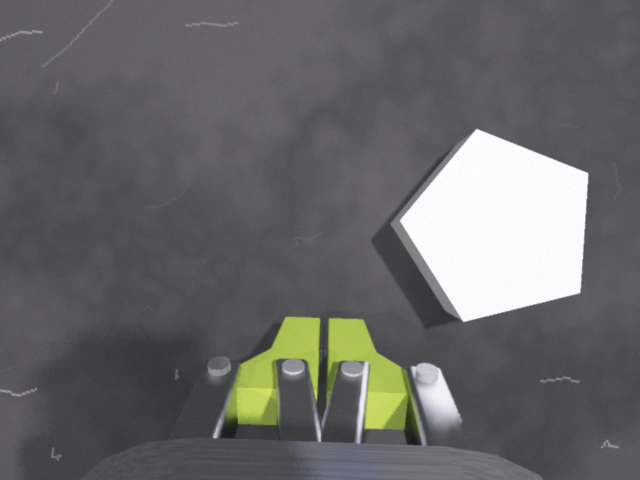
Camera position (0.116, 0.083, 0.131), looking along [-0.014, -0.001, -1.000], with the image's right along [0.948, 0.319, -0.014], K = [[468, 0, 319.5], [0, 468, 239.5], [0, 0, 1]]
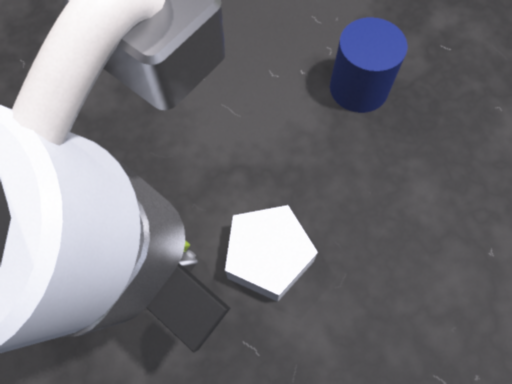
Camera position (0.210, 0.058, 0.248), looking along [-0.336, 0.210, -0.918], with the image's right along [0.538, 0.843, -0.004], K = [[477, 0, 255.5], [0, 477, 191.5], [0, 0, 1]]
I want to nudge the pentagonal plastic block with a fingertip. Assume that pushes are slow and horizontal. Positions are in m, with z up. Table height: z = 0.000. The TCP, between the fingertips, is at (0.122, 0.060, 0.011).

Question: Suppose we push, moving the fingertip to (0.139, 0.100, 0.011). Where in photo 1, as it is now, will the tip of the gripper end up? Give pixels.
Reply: (432, 208)

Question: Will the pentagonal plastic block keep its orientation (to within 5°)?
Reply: No.
